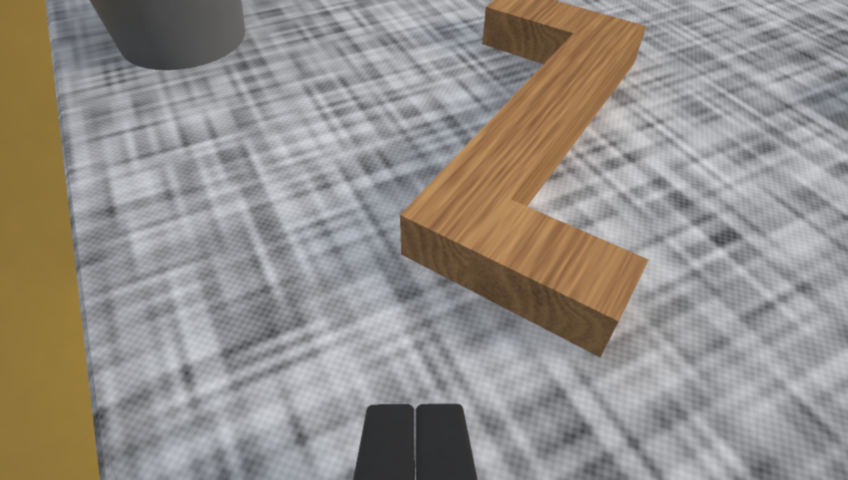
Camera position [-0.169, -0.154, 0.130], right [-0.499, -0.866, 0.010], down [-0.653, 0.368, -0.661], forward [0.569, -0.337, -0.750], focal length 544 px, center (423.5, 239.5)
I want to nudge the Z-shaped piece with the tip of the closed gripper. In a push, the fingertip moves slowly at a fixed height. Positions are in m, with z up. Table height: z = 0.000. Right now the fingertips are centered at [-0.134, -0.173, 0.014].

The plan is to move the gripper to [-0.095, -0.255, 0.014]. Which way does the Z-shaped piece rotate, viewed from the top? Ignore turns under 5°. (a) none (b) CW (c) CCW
c
